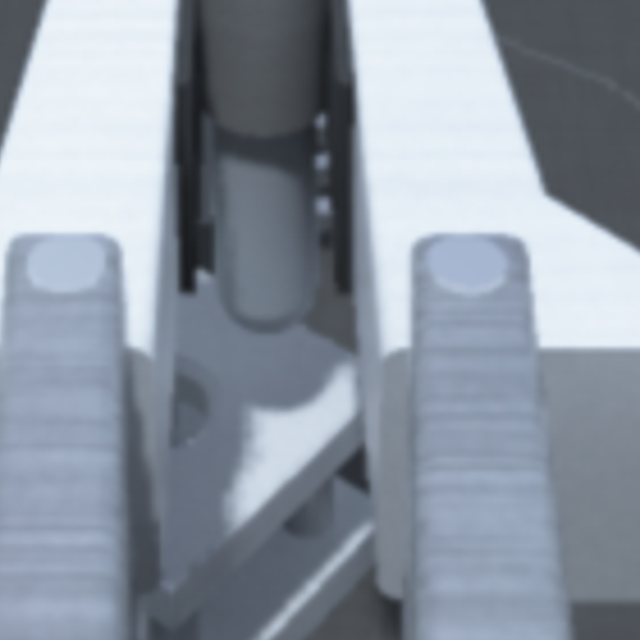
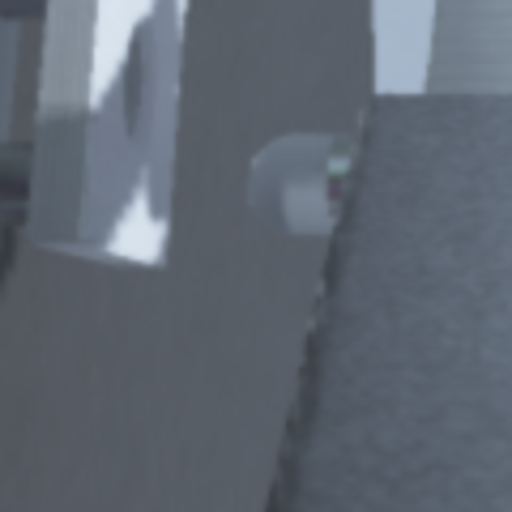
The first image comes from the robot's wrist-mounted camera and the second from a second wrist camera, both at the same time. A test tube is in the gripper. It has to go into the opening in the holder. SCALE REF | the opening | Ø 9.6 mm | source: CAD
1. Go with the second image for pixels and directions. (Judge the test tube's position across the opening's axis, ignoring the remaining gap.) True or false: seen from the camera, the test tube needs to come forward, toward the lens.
True
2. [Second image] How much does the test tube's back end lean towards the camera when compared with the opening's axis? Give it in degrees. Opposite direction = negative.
0
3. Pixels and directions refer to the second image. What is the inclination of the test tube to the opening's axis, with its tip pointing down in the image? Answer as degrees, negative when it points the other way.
0
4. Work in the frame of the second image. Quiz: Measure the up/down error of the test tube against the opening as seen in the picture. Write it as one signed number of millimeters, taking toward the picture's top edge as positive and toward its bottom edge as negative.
-8.3 mm
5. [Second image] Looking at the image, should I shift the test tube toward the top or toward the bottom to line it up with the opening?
Shift it toward the top of the image.
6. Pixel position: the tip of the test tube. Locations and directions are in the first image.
(266, 320)
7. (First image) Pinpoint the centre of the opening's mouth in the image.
(155, 399)
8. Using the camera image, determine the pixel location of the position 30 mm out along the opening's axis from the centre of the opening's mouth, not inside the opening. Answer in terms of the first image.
(144, 109)
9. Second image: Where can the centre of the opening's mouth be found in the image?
(140, 83)
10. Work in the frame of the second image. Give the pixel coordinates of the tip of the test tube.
(248, 183)
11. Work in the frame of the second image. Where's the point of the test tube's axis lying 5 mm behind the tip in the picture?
(306, 184)
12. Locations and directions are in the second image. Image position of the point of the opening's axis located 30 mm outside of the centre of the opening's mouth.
(494, 88)
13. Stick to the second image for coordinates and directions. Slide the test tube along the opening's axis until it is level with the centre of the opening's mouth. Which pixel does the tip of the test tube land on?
(149, 182)
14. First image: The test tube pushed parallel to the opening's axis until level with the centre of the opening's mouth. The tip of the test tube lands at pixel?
(267, 400)
